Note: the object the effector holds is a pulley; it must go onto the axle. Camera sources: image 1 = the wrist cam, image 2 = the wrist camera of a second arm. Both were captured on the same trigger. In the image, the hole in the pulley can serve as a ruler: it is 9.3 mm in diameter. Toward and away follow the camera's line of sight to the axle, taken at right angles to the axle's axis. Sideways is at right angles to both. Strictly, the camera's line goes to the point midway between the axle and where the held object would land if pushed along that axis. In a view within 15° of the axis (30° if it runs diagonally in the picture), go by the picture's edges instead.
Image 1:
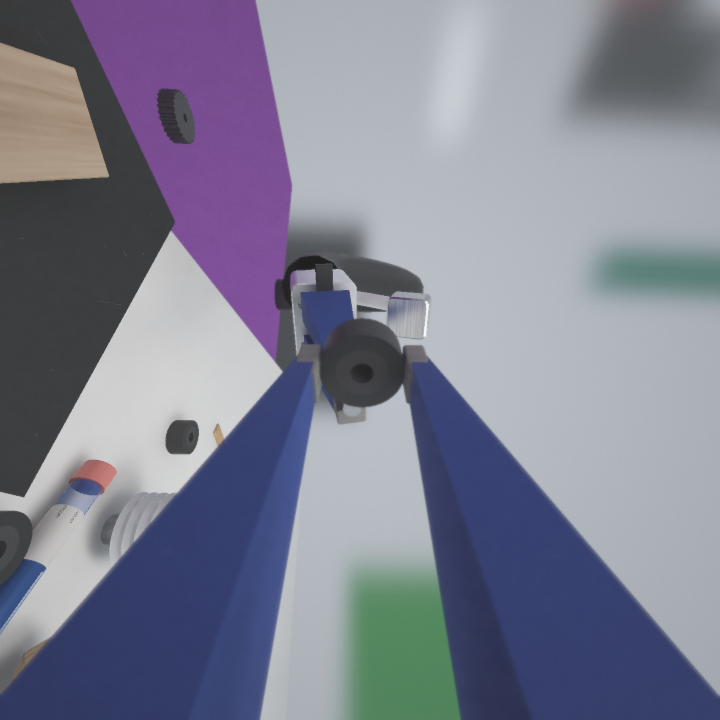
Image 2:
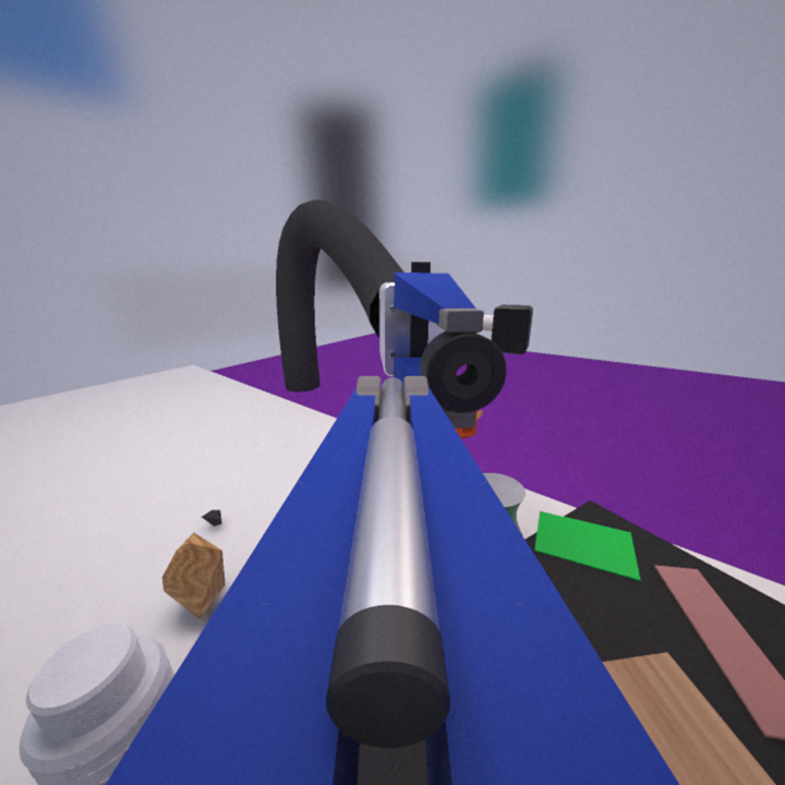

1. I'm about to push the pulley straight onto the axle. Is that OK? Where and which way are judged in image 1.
Not yet. Tilt the pulley's tail end 5° closer to the camera, pivoting on its leading end. Shift the pulley 4 mm left and 31 mm farther from the camera. Then guide it straight on.
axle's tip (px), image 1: (352, 409)
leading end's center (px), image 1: (362, 353)
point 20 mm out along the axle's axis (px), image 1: (350, 435)
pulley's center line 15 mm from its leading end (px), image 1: (362, 371)
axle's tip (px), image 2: (392, 387)
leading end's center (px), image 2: (467, 375)
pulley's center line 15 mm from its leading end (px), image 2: (457, 366)
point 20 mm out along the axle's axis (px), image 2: (392, 374)
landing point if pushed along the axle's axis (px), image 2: (468, 376)
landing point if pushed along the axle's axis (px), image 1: (362, 351)
